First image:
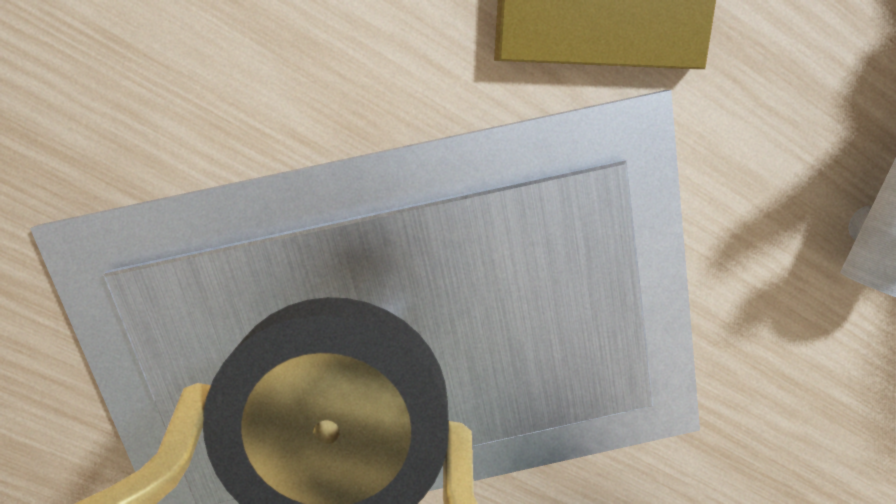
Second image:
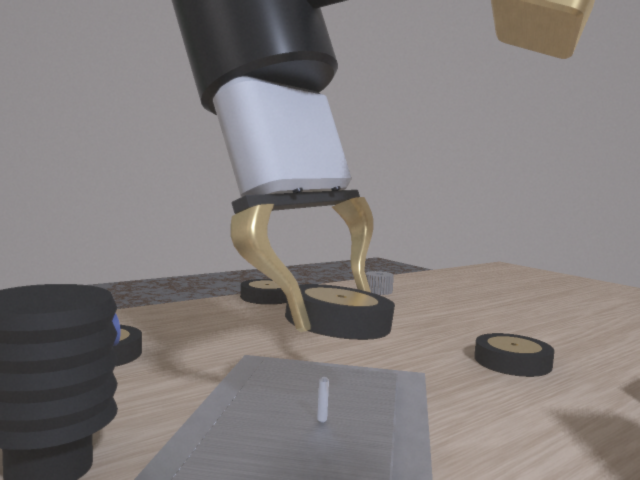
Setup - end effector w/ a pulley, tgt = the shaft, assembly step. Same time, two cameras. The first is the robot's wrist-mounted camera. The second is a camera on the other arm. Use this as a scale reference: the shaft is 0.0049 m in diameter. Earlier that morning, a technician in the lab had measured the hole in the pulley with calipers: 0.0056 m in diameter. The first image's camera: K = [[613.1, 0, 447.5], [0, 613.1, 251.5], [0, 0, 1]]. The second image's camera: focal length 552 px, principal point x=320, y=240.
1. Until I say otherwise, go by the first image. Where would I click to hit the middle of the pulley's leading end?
x=336, y=402
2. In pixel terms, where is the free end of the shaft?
x=382, y=360
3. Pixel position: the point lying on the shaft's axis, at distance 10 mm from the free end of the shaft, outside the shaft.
x=381, y=377
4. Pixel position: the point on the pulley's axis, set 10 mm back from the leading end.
x=329, y=423
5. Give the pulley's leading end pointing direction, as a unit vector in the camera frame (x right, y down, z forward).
[-0.02, -0.22, 0.97]
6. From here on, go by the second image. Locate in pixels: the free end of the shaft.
x=324, y=377
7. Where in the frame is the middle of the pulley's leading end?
x=337, y=323
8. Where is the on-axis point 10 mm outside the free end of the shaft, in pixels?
x=325, y=358
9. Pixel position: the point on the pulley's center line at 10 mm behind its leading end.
x=340, y=304
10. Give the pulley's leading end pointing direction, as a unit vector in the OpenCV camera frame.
[-0.14, 0.98, 0.11]
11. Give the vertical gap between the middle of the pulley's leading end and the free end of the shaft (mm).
25
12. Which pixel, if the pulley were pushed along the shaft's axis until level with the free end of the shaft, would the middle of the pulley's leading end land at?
x=335, y=371
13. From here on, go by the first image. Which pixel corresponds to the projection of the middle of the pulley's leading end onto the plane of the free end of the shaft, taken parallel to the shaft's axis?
x=344, y=354
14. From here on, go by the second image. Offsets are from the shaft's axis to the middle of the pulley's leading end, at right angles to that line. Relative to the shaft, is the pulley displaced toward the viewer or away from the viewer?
Away from the viewer
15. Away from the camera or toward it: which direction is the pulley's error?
Away from the camera.
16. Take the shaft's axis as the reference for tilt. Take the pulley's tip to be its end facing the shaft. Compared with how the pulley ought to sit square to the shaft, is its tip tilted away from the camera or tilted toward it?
Toward it
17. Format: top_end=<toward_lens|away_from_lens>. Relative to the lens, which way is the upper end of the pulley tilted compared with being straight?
top_end=away_from_lens
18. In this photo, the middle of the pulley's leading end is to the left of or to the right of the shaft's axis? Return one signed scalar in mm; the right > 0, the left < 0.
+5
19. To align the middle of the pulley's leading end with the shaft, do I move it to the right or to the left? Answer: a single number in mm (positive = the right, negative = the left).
-5
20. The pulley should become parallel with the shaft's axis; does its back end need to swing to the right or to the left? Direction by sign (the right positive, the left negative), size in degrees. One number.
-5
